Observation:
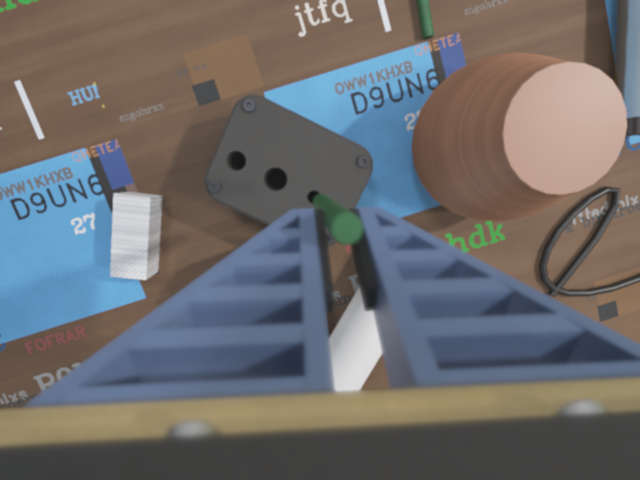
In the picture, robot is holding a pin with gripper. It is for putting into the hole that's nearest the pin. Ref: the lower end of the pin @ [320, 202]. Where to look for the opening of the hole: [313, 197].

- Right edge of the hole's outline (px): [320, 197]
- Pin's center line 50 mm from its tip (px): [338, 220]
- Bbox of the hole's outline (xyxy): [307, 190, 320, 203]
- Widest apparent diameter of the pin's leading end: 16 px
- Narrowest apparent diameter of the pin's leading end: 16 px
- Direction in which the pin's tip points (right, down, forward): [-0.06, -0.16, 0.98]
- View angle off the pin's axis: 5 deg

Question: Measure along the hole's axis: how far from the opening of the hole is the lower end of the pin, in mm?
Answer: Can't tell exactly from nearly end-on: about 24 to 41 mm. A side view would settle it.
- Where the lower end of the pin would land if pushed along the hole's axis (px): [315, 196]
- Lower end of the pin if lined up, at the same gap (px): [319, 203]

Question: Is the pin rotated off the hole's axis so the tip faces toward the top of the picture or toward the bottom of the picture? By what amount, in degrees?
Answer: 0 deg
